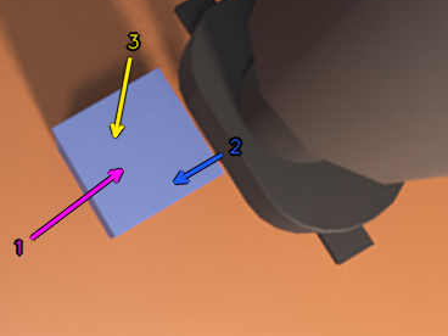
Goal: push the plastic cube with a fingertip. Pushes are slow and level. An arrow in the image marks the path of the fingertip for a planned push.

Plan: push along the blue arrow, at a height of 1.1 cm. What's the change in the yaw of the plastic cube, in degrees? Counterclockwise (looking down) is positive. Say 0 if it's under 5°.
-14
